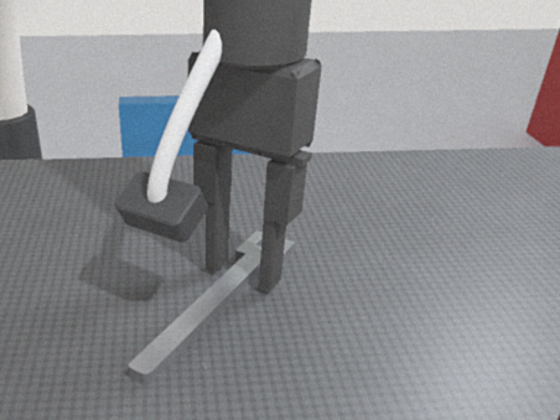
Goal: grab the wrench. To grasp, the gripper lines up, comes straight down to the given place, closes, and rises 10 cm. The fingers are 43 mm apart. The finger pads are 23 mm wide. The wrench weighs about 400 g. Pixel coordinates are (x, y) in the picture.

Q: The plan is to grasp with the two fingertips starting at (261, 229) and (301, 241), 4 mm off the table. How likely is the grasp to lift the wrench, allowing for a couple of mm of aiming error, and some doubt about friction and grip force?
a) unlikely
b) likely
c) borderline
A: a
